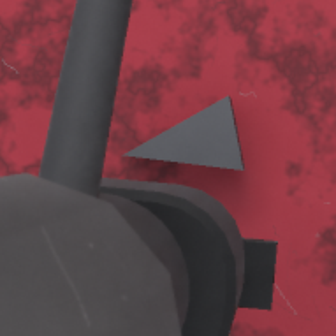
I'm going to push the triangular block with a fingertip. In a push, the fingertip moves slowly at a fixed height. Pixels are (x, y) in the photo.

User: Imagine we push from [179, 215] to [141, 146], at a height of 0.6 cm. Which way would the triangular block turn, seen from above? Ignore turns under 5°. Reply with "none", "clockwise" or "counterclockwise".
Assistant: clockwise

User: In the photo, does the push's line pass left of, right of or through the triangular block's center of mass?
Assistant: Left of it

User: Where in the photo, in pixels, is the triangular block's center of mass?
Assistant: [200, 140]

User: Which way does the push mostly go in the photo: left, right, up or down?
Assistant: up
